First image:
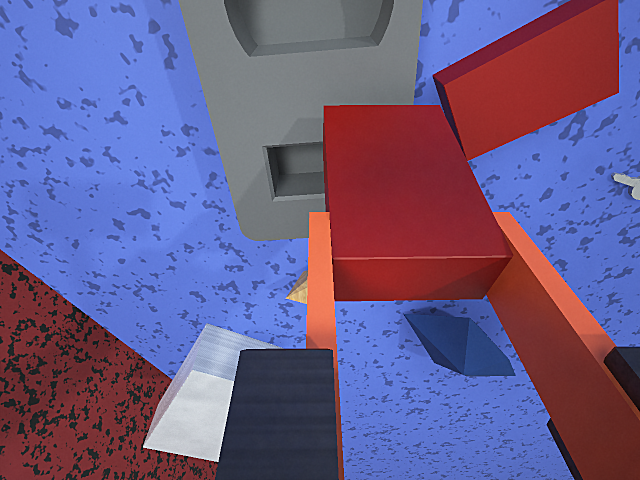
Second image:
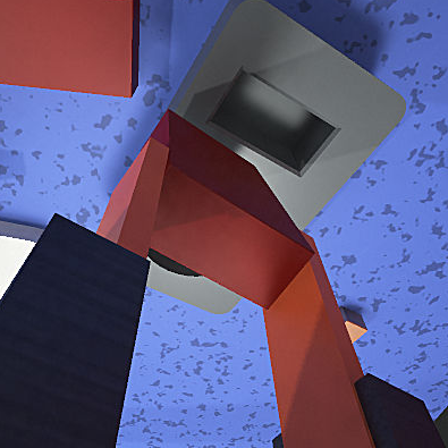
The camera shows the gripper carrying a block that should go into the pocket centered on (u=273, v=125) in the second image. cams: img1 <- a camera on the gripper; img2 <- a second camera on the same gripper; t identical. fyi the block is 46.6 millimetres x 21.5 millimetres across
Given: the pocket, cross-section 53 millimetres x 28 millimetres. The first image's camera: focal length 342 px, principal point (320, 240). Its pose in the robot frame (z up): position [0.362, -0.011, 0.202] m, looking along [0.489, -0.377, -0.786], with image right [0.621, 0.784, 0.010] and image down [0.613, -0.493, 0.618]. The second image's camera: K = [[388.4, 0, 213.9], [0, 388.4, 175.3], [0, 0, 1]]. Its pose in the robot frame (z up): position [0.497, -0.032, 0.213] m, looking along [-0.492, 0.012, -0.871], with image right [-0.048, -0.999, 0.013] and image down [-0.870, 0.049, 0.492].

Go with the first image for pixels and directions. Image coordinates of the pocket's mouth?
(322, 171)
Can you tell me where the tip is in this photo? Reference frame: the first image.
(377, 128)
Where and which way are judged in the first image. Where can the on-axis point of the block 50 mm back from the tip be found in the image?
(398, 212)
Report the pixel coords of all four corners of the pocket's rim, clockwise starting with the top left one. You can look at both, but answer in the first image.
(265, 149), (375, 141), (374, 191), (274, 198)
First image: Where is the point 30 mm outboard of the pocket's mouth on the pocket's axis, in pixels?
(323, 202)
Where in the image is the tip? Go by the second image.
(199, 157)
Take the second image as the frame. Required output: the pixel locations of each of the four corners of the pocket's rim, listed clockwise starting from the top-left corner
(243, 70), (336, 129), (300, 173), (210, 122)
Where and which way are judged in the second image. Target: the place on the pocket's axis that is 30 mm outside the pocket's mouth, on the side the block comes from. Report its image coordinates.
(284, 154)
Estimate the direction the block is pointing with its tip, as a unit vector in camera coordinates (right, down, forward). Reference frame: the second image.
[-0.12, -0.34, 0.93]
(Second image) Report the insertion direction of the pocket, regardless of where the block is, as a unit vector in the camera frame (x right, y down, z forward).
[-0.01, -0.49, 0.87]
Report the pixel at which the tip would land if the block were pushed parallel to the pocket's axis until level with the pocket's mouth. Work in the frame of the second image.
(199, 143)
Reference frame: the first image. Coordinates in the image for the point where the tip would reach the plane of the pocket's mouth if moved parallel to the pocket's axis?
(373, 116)
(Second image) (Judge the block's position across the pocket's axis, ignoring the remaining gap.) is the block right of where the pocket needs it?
no
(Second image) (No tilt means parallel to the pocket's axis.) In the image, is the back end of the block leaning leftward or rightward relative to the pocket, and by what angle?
Rightward, 8°
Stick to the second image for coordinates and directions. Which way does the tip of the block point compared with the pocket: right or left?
Left
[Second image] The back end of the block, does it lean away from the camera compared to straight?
No
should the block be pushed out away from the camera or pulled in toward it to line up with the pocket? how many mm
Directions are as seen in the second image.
pulled in toward the camera, 2.7 mm
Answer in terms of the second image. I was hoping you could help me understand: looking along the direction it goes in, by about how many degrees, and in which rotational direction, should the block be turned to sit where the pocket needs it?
4° counterclockwise
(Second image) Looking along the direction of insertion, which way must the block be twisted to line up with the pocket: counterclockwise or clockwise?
counterclockwise
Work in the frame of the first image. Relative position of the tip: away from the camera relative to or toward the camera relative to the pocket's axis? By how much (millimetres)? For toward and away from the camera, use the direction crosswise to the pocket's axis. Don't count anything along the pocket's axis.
toward, 21.8 mm
